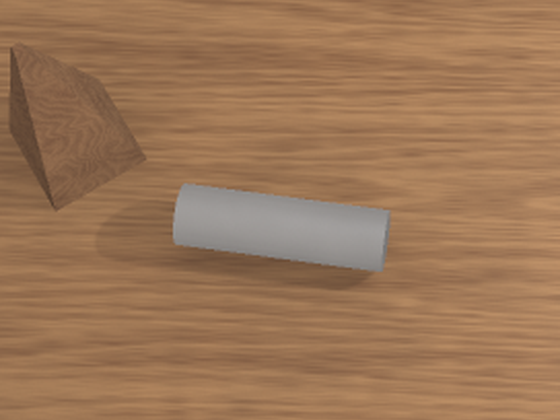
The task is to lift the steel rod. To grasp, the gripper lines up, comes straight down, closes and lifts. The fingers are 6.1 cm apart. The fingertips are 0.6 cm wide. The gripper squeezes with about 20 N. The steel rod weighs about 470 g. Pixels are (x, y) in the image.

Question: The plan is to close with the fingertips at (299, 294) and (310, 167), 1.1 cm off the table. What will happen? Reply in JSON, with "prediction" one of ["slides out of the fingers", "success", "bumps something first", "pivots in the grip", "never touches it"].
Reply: {"prediction": "success"}
